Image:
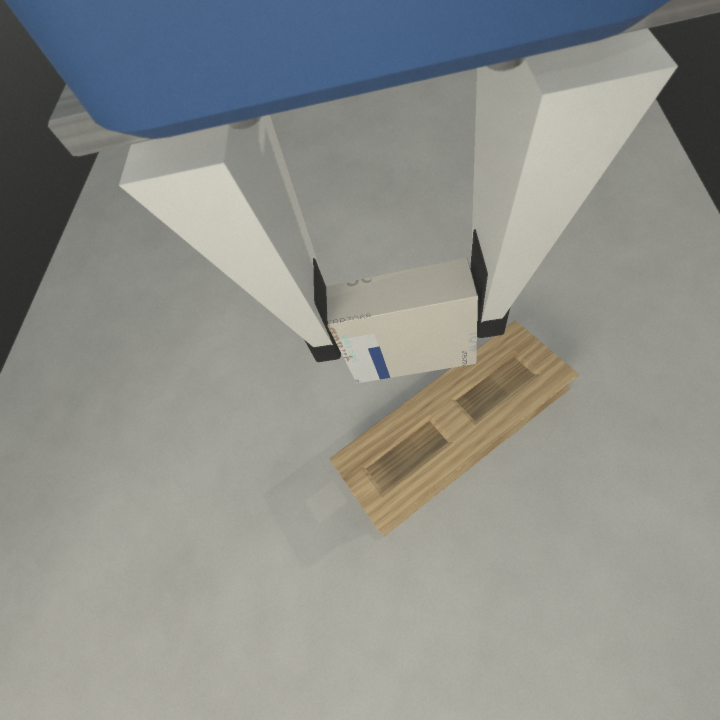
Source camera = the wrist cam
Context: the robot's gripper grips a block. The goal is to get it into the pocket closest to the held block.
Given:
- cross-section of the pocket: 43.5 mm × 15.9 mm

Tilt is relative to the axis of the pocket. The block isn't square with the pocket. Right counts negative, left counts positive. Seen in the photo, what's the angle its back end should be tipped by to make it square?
-2.7°
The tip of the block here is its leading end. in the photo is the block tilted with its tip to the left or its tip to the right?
right
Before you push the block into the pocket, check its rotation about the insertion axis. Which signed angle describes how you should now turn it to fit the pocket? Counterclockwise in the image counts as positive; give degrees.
+31.1°
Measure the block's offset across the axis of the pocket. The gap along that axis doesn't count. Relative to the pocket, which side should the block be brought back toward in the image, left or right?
Left
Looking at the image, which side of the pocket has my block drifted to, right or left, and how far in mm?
Right, 10.3 mm
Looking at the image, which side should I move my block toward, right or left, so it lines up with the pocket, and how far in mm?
Left, 10.3 mm
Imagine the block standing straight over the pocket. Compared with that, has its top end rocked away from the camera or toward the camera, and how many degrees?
Away from the camera, 2.0 degrees.
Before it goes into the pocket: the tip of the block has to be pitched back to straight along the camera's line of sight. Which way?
Away from the lens
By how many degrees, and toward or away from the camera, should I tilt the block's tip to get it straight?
2.0 degrees, away from the camera.
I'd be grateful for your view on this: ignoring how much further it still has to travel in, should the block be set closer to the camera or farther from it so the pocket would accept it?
closer
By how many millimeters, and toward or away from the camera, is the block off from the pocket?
9.1 mm away from the camera.
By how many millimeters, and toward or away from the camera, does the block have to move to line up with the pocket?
9.1 mm toward the camera.
